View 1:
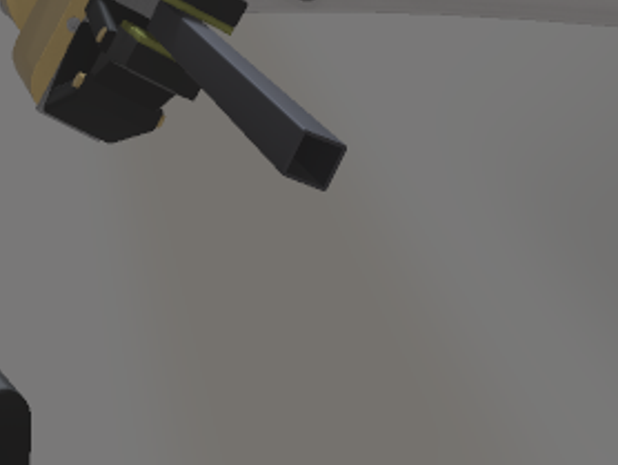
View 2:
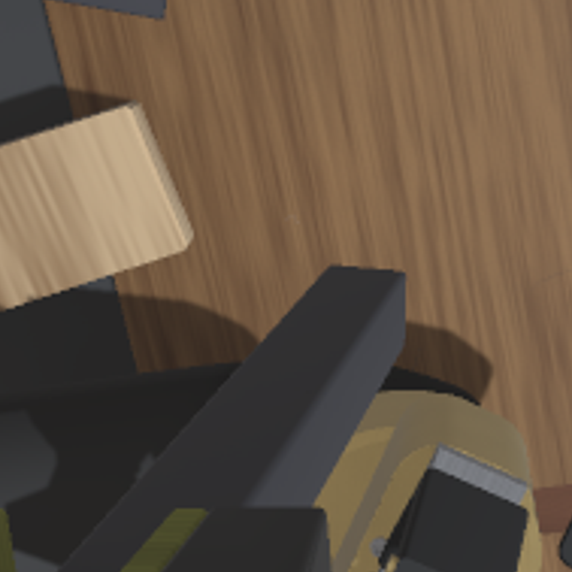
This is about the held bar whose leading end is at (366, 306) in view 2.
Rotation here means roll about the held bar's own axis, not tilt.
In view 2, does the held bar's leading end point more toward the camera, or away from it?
away
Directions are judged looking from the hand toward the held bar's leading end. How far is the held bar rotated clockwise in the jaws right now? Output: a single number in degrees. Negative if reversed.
5
